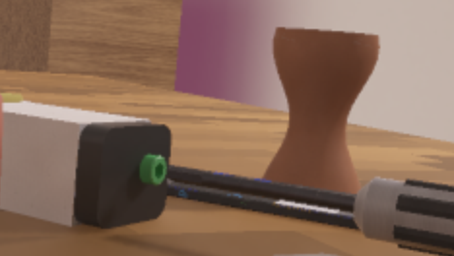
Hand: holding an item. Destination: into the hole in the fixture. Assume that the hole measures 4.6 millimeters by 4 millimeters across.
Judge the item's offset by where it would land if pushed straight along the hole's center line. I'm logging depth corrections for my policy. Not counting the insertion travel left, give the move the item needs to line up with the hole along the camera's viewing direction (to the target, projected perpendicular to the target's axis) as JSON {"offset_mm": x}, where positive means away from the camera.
{"offset_mm": 2}
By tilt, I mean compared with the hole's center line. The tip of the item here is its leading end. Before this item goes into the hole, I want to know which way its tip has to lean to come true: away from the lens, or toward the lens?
Away from the lens
